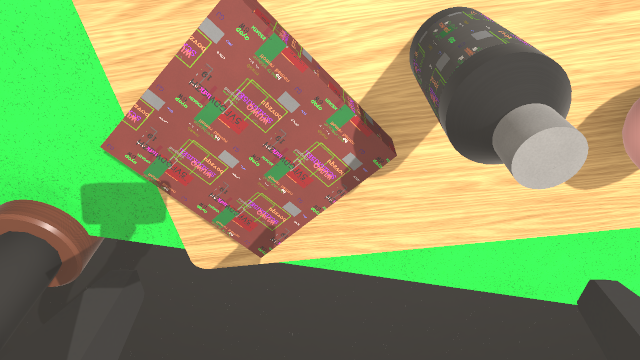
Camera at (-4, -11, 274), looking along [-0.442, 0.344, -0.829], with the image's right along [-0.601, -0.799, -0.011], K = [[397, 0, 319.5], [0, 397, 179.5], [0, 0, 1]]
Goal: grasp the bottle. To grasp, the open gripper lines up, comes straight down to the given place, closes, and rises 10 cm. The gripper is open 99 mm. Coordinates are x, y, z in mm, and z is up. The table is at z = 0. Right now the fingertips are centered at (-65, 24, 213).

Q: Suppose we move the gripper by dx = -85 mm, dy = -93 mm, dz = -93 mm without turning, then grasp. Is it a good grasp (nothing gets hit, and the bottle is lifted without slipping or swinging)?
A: No

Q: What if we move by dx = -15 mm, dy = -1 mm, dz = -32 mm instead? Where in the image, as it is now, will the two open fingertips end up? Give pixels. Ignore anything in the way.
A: (223, 227) and (547, 234)
